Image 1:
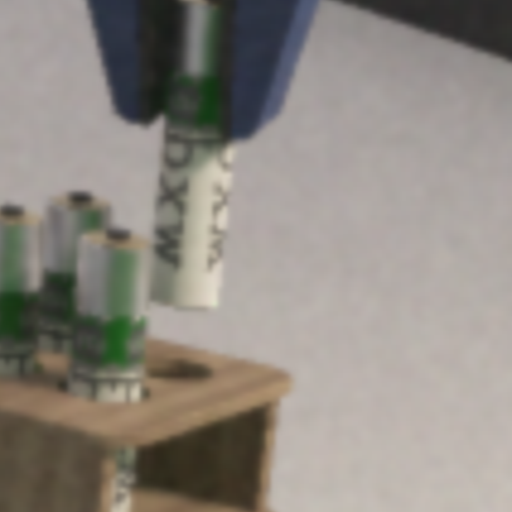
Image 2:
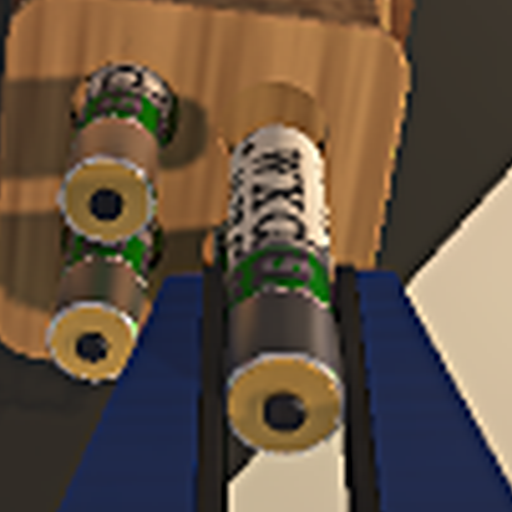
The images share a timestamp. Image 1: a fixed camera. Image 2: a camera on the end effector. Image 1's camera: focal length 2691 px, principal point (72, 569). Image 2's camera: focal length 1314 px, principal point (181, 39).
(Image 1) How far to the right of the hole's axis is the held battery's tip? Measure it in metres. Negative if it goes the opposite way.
0.000
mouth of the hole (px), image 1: (170, 368)
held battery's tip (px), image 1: (180, 301)
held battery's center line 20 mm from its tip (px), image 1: (195, 167)
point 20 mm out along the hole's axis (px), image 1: (184, 237)
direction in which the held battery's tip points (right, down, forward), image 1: [-0.09, 0.94, 0.32]
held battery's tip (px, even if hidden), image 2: (275, 165)
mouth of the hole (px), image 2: (272, 131)
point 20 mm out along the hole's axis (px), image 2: (274, 213)
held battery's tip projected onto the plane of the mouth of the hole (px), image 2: (274, 126)
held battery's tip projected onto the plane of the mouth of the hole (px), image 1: (173, 368)
